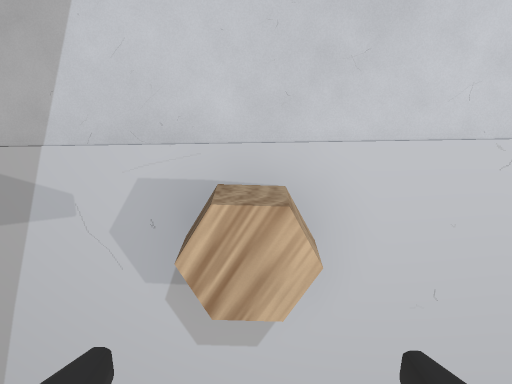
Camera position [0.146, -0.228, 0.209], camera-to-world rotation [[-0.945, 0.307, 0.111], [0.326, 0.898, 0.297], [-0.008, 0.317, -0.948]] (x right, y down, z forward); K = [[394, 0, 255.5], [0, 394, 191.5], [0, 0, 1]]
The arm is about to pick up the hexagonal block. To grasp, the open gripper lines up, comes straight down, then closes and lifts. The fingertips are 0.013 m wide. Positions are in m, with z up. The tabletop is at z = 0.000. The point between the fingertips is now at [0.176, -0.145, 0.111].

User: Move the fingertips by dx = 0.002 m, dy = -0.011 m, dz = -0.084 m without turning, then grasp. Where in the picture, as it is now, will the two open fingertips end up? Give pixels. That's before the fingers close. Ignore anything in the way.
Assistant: [158, 224] and [333, 225]

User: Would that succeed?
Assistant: No.

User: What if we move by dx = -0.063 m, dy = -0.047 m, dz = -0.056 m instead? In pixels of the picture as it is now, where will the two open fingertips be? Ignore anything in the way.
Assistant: [258, 122] and [486, 124]

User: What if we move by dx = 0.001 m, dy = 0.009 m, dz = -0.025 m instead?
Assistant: [143, 333] and [380, 336]
